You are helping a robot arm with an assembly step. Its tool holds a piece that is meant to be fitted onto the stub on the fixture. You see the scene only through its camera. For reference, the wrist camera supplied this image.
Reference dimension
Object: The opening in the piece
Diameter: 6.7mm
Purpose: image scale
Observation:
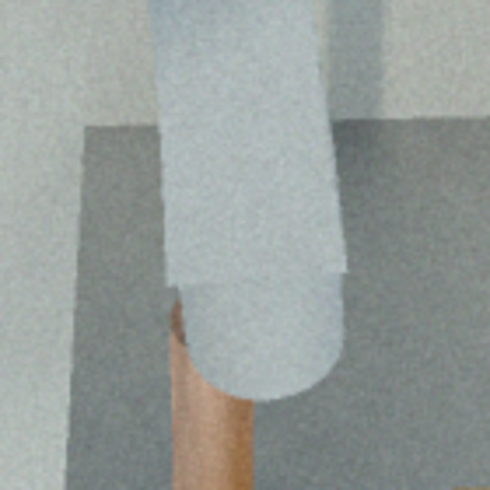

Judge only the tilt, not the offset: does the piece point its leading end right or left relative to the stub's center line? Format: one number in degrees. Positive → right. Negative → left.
4.2
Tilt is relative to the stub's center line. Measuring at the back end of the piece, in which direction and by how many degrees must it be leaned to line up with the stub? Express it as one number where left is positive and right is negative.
-4.2°
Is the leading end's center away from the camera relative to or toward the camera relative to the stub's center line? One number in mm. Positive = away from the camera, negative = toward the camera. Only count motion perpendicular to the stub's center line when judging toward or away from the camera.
-2.1
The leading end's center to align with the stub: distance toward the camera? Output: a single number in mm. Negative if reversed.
-2.1
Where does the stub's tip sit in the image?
(211, 319)
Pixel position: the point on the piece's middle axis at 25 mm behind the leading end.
(240, 81)
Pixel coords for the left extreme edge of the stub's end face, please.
(169, 319)
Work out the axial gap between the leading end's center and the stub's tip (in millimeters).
0.6 mm
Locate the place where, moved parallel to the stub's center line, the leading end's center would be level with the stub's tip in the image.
(265, 341)
